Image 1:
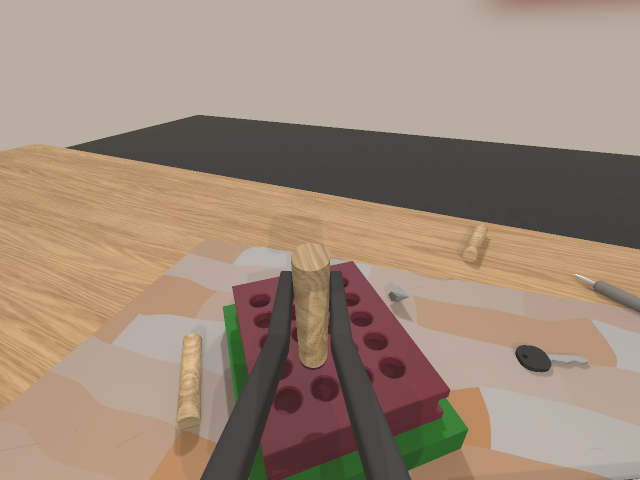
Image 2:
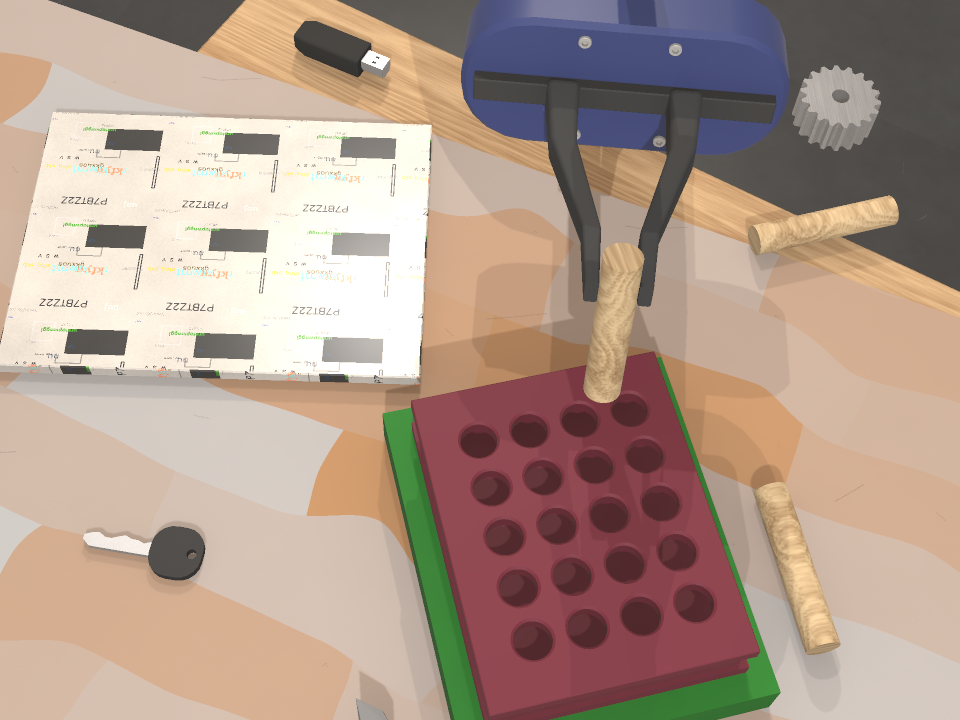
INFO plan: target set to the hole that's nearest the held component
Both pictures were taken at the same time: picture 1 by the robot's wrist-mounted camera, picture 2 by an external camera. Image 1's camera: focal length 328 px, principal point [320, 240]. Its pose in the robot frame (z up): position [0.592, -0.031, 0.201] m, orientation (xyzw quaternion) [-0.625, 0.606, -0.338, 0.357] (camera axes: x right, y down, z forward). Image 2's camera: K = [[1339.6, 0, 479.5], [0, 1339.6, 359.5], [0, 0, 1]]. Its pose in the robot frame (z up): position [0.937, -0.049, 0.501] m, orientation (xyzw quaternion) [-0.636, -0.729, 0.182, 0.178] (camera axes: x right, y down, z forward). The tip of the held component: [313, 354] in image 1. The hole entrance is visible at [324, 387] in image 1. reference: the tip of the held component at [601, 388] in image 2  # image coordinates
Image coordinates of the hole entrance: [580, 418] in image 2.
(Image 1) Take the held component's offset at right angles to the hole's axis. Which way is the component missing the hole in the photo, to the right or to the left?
It's missing it to the left.
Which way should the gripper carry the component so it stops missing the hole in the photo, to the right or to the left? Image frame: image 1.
It should carry it to the right.
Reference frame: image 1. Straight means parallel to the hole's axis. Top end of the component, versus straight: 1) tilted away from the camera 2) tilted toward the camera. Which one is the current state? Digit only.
2
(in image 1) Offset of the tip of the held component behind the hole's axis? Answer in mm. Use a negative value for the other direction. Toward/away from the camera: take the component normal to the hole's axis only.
0.2
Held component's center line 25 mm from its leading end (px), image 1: [312, 325]
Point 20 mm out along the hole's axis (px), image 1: [324, 362]
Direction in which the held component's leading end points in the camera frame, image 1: [0.00, 0.74, 0.68]
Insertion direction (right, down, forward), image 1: [0.01, 0.86, 0.52]
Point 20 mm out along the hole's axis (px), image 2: [585, 394]
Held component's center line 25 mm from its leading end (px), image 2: [609, 343]
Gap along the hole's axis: 25.9 mm
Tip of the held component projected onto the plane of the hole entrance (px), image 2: [594, 420]
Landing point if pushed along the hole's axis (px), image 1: [314, 387]
